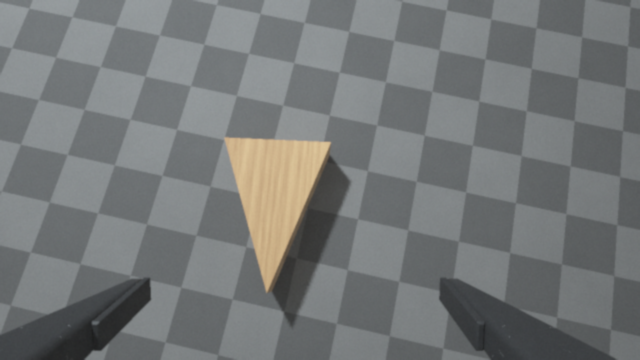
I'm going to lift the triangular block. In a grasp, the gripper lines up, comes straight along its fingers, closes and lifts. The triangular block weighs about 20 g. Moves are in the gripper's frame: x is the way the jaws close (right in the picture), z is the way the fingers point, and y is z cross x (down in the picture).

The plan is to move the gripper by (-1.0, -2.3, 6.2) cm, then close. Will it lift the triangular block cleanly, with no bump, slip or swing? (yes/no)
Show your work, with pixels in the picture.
Open fingertips: (180, 190) and (381, 190)
Their height above the table: 1.4 cm
Way in: clear.
The fingers overlap it by 0.7 cm from their tips.
Width at the pads: 3.4 cm
Once gripped, the pads press on it about 20° from head-on.
Weight: about 20 g
Center of mass: (276, 192)
The pads can hold that.
Answer: yes
